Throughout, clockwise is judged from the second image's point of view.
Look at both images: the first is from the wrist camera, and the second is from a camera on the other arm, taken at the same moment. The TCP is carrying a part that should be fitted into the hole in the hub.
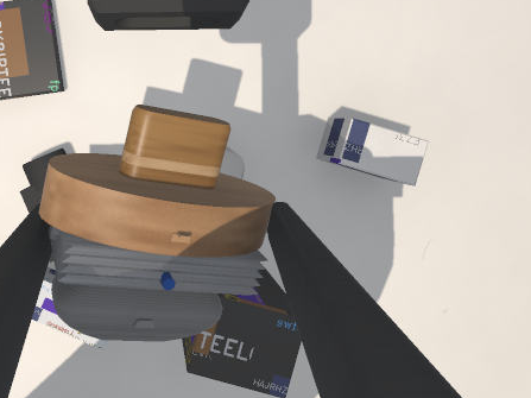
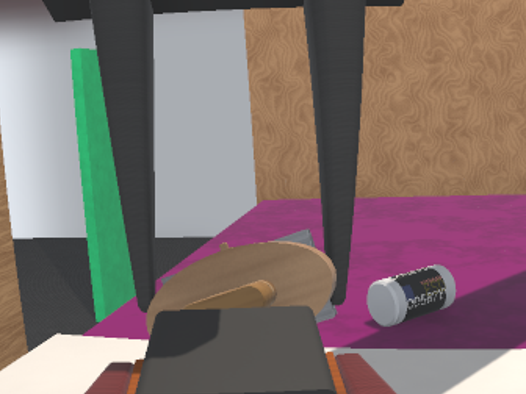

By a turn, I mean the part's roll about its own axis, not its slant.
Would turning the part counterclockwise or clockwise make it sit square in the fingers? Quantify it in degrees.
16.8 deg clockwise
